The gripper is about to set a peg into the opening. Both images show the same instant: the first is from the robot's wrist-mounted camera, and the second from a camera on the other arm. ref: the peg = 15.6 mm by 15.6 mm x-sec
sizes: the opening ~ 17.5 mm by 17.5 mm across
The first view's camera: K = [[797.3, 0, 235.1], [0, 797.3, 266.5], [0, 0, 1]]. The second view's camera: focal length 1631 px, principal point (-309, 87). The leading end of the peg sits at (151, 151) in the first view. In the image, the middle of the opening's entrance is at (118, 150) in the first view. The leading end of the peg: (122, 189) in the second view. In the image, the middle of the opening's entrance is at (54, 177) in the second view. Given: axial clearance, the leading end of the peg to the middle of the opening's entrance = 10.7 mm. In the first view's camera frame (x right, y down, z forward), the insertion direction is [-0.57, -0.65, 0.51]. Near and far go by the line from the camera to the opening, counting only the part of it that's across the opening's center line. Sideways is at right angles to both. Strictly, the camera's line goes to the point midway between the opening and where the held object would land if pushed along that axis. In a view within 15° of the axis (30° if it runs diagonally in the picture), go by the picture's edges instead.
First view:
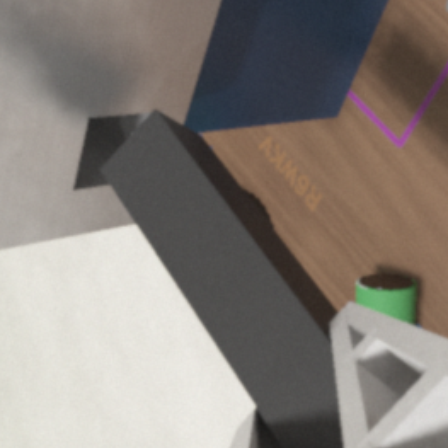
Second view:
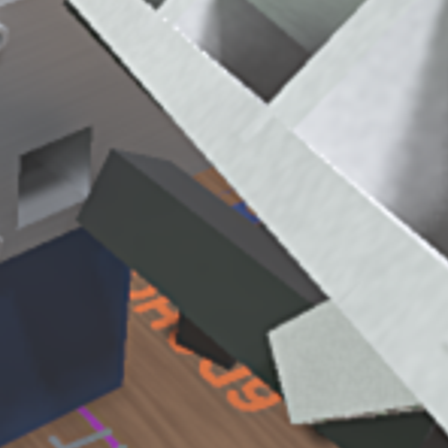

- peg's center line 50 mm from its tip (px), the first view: (294, 351)
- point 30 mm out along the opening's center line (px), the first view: (197, 243)
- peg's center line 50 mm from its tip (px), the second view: (307, 339)
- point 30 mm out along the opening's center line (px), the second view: (164, 258)
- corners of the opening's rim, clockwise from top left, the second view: (19, 155), (92, 124), (88, 198), (17, 229)
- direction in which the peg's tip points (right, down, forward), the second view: [-0.39, -0.44, 0.81]
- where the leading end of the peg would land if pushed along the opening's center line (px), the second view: (84, 163)
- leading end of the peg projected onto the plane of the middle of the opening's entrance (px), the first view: (124, 120)

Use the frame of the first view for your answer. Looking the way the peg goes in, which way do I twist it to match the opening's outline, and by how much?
Counterclockwise, 29°

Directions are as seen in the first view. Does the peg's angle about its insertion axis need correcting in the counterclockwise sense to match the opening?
Yes.

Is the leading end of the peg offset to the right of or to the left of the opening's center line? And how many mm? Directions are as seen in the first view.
right, 4.9 mm

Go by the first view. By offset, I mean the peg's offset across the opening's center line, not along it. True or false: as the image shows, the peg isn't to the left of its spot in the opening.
True

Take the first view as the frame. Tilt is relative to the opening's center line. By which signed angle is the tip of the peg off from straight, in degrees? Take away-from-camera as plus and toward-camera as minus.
-2°

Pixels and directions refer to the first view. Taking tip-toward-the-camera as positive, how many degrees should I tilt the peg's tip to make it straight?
-2 degrees

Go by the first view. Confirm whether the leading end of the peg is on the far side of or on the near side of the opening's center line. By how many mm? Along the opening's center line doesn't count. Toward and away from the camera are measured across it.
near side, 5.4 mm

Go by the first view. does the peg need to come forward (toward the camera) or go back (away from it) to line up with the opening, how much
back, 5.4 mm

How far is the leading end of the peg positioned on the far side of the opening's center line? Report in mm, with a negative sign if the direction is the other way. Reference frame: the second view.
4.7

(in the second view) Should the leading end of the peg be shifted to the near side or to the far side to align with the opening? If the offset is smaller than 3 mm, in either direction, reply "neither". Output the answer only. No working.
near side
